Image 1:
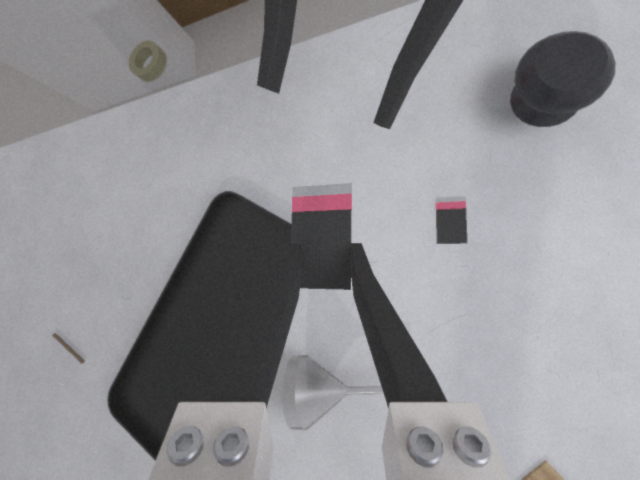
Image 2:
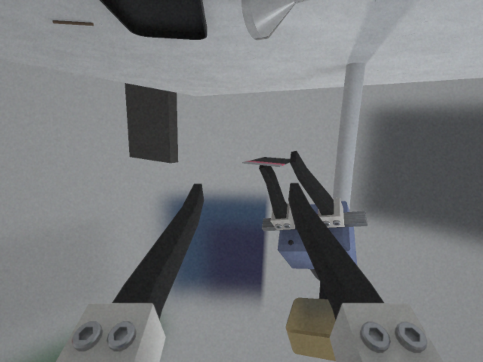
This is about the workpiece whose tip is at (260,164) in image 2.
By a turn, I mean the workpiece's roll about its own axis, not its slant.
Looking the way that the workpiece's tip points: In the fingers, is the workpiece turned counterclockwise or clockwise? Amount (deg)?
counterclockwise, 16 deg

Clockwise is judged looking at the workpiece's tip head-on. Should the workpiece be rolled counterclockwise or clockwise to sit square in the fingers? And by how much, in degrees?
counterclockwise, 16 deg

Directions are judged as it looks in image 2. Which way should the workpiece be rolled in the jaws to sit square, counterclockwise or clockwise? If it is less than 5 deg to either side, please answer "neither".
counterclockwise

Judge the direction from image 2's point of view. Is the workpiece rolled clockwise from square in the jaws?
yes
